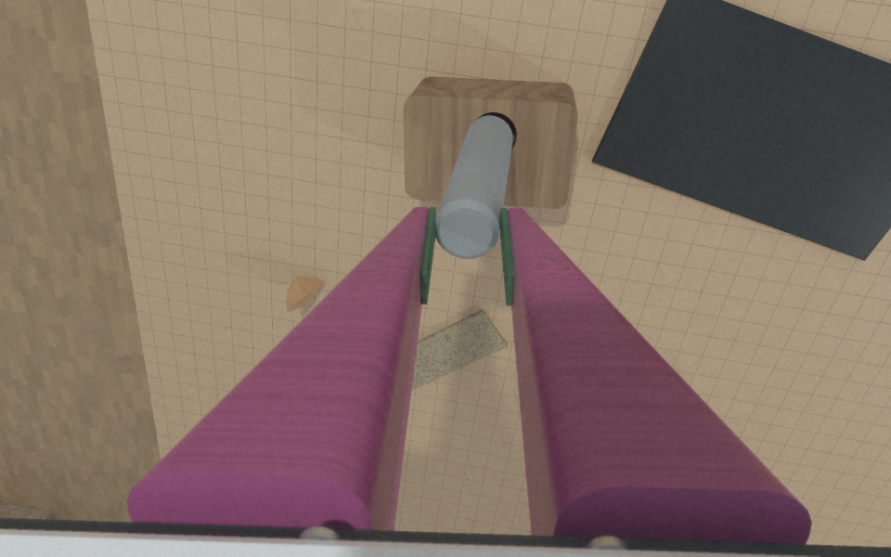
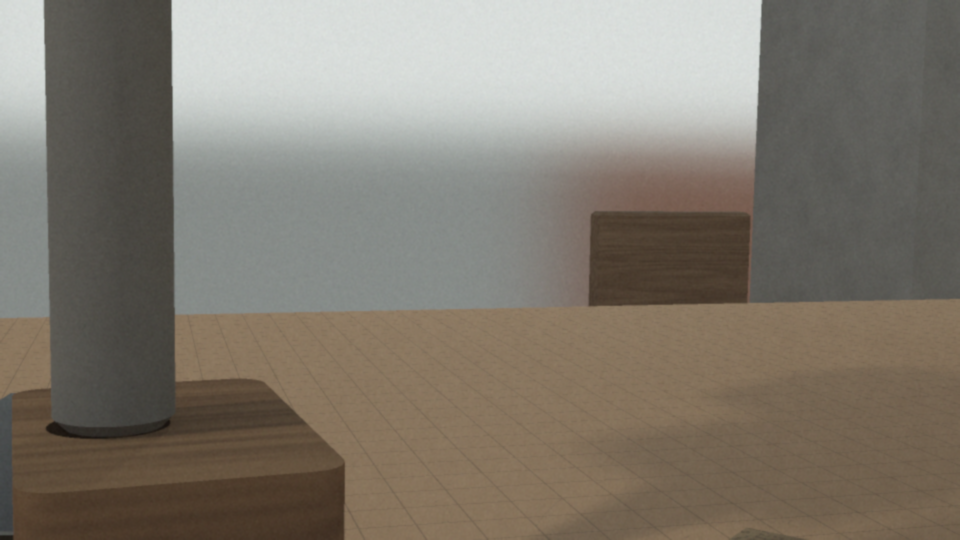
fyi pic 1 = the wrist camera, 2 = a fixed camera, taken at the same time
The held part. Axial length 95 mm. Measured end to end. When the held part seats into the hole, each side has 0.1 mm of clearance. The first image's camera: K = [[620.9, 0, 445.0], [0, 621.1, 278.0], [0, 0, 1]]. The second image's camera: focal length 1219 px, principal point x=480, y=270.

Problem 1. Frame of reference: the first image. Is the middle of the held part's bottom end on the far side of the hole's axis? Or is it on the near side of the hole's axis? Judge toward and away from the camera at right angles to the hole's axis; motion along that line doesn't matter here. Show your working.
The first image: tip at x=489, y=137, hole at x=493, y=135
The second image: tip at x=114, y=425, hole at x=108, y=424
Let g be the gap along the axis, d the offset away from the first image's camera, and s the offset to the right in the first image
s ≈ -1.2 mm
In the first image it looks 1.0 mm out along the axis: 0.29 g + 0.96 d + 0.01 s = 1.0
In the second image it looks -0.2 mm out along the axis: 0.98 g - 0.03 d + 0.22 s = -0.2
Solving: g = 0.1 mm, d = 1.0 mm
=> far side
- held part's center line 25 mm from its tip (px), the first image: x=485, y=156
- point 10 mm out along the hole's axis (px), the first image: x=491, y=142
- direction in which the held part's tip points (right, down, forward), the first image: [0.14, -0.49, 0.86]
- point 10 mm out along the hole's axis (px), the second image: x=108, y=365
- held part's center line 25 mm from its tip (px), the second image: x=112, y=275
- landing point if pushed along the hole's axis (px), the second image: x=114, y=426
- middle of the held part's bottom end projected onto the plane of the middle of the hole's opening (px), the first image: x=489, y=137
